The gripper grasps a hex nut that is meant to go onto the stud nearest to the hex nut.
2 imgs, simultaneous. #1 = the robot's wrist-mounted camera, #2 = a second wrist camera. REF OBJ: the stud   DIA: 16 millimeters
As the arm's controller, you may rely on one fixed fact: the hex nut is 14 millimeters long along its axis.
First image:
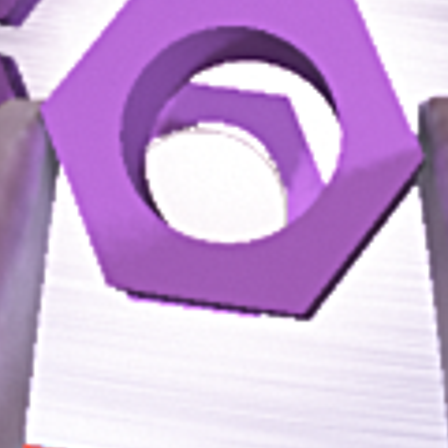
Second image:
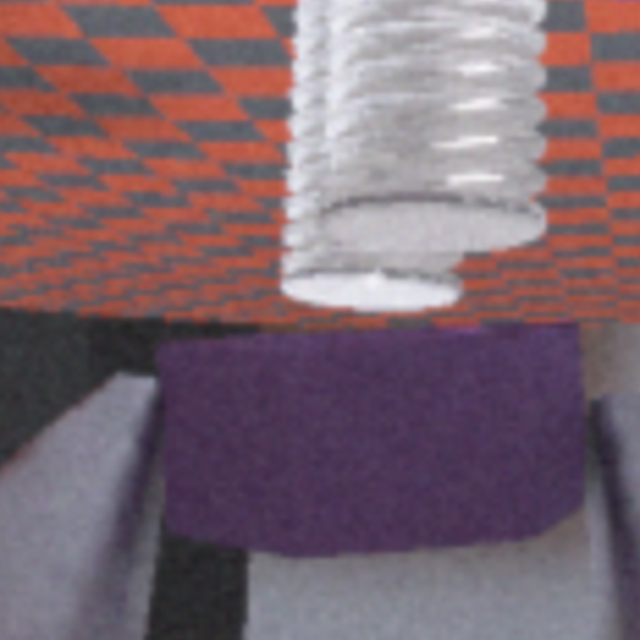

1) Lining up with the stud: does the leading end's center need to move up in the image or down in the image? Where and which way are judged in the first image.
Down
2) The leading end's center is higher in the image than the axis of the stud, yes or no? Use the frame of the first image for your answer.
Yes
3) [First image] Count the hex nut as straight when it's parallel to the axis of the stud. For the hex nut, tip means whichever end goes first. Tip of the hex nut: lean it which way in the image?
Left
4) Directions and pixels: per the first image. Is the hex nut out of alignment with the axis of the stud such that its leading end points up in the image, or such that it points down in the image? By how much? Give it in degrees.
Down, 10°
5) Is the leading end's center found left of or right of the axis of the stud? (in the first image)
Right
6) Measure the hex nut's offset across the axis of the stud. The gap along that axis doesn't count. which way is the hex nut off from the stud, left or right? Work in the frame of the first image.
right
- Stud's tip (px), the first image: (201, 214)
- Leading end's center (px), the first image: (244, 159)
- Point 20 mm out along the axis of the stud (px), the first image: (195, 229)
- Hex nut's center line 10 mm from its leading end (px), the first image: (233, 140)
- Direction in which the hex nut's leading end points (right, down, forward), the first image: [0.12, 0.30, 0.95]
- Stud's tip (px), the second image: (431, 233)
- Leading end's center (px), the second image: (372, 335)
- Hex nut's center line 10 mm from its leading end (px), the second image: (380, 472)
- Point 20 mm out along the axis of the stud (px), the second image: (424, 520)
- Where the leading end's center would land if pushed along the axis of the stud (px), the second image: (375, 244)
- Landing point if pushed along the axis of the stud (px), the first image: (244, 158)
